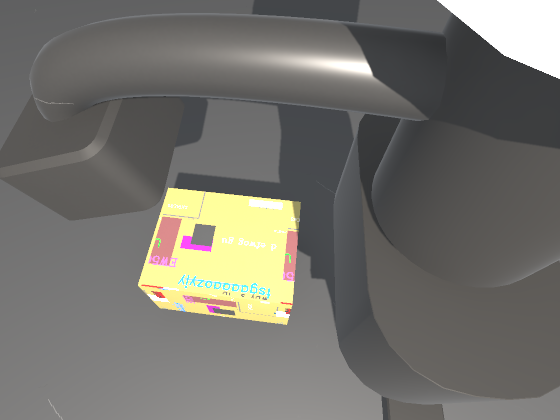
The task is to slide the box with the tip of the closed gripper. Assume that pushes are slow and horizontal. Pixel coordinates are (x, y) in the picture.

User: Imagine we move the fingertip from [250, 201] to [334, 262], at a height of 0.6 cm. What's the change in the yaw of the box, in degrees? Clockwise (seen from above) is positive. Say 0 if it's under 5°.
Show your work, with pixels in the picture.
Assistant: In the picture, it goes mostly right.
The center of mass is at [228, 256]. Projected to the push's height, it's at [230, 266].
The push's line passes above the center of mass.
Pushing right, above the center of mass, turns it clockwise.
Answer: 22
